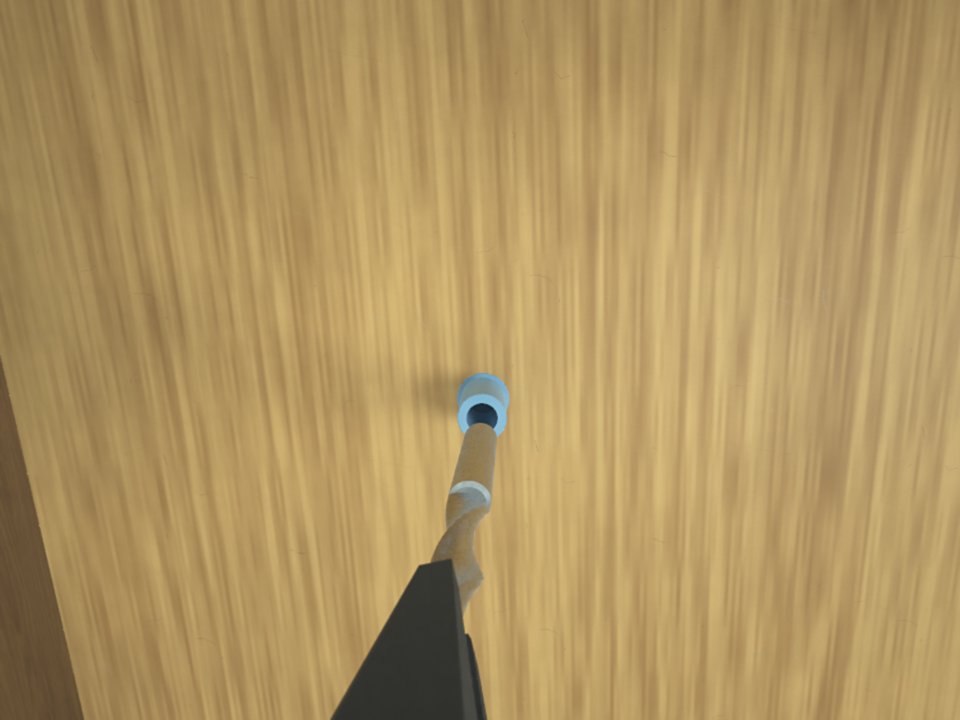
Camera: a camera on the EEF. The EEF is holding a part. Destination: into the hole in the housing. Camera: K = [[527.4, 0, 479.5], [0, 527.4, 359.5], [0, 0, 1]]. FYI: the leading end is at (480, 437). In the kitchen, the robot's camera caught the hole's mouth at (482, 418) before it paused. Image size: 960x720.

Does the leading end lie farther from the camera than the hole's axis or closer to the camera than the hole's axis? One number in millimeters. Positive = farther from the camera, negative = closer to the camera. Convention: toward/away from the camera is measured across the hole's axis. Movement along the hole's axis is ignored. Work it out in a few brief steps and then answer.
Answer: Leading end at (480, 437), hole at (482, 418)
Gap along the axis ≈ 24.1 mm
Pushed straight in, it lands at (481, 418)
Its miss has a component of 0.0 px farther from the camera
Scale that way ≈ 2.23 px/mm
Offset = 0.0 / 2.23 = 0.0 mm
Answer: 0.0
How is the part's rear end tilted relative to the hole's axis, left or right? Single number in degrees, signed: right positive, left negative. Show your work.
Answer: Leading end at (480, 437)
50 mm back along its center line: (470, 497)
If it were straight, that would be at (477, 496)
The difference has a component of 7.6 px left
At about 3.43 px/mm, that's 7.6 / 3.43 = 2.2 mm
Its rear end leans asin(2.2 / 50) = 3° that way, so its leading end points right
Answer: -3
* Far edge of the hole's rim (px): (481, 433)
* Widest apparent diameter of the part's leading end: 26 px
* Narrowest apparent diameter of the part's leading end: 25 px
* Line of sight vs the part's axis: 21°
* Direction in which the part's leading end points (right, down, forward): [0.07, -0.21, 0.98]
